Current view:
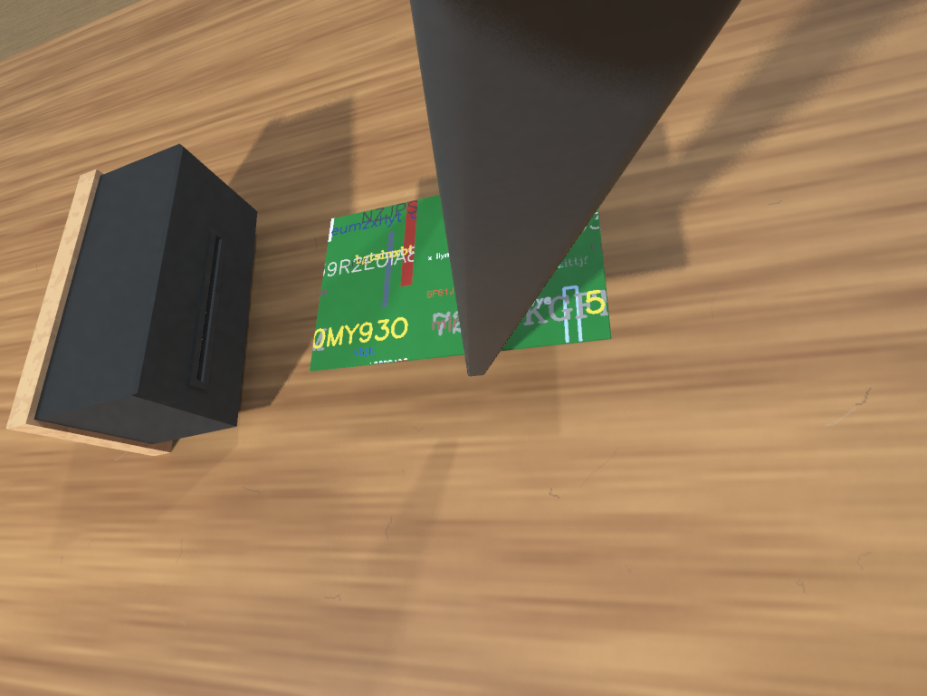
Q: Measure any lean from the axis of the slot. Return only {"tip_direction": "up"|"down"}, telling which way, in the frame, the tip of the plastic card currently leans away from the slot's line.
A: {"tip_direction": "up"}
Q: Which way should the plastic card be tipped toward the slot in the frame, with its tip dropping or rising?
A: dropping
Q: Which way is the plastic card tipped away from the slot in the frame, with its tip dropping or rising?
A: rising
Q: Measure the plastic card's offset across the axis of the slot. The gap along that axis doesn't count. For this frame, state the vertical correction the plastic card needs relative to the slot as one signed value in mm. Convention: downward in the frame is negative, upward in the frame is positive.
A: +6 mm
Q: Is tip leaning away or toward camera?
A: away
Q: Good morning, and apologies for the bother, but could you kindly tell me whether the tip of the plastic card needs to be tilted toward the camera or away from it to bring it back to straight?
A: Toward
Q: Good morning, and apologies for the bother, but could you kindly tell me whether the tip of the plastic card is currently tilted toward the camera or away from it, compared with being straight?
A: Away
